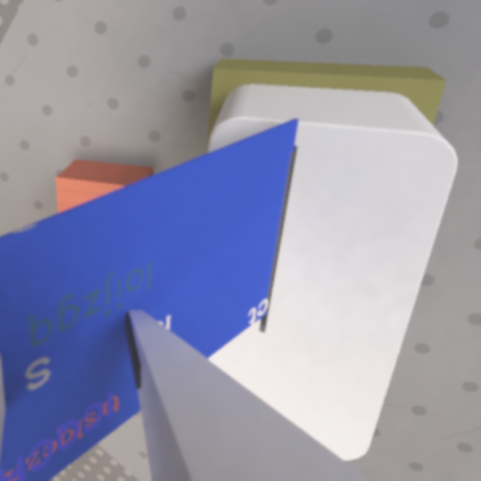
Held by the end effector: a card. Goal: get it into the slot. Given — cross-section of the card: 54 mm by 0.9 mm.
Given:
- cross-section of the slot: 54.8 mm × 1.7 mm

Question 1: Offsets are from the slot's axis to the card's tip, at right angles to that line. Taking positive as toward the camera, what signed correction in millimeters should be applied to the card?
-8 mm
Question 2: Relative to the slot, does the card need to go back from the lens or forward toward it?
Back from the lens, 8 mm.
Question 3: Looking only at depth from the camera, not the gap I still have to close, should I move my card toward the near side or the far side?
Toward the far side.
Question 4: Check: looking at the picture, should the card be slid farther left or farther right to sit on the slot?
Farther left
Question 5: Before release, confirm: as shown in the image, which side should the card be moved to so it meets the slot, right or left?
Left
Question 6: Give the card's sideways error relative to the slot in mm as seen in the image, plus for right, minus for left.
+1 mm
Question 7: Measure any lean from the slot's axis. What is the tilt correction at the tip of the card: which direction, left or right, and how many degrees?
Left, 30°
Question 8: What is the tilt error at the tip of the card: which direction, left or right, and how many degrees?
Right, 30°
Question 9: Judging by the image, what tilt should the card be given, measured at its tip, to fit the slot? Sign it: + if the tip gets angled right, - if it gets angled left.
-30°
